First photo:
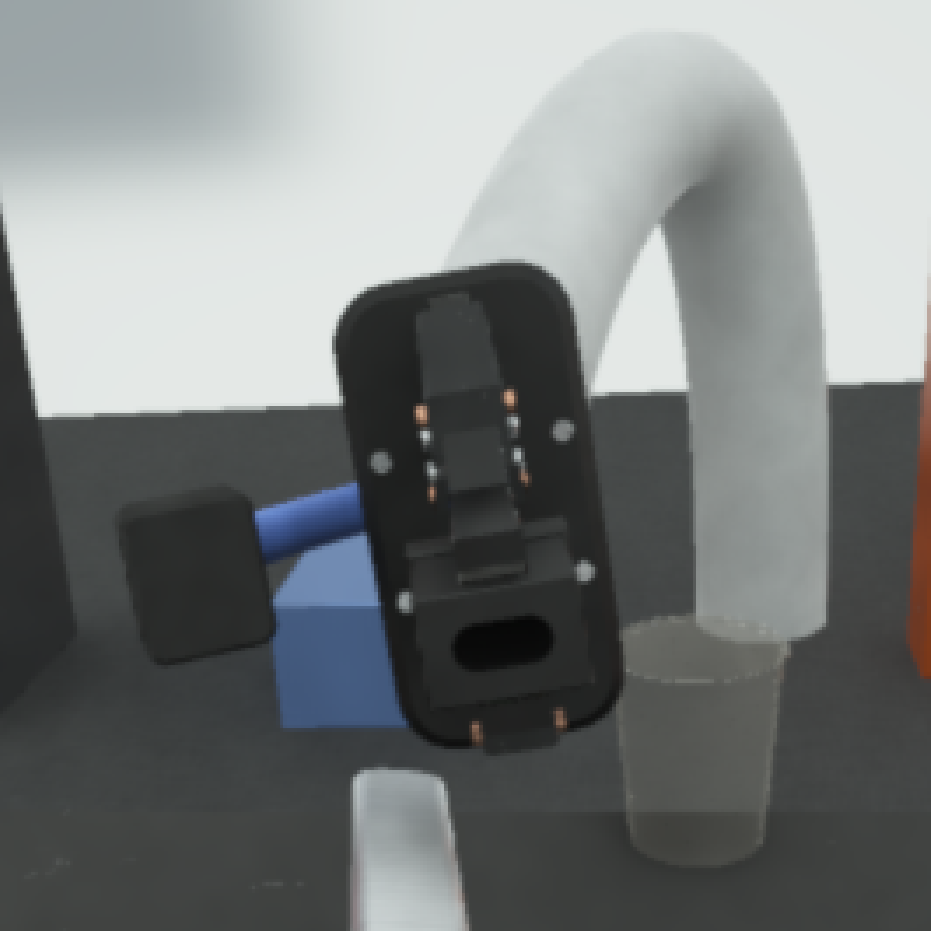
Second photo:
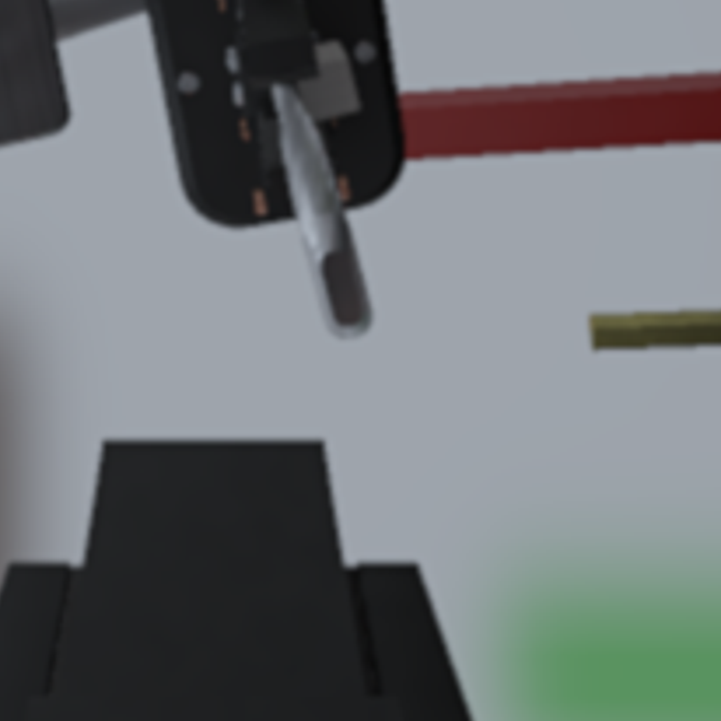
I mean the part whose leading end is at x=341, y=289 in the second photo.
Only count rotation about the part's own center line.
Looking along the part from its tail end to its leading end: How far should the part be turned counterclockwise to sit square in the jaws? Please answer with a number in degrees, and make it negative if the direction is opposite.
+5

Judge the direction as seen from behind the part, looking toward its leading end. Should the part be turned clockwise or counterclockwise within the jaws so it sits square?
Counterclockwise
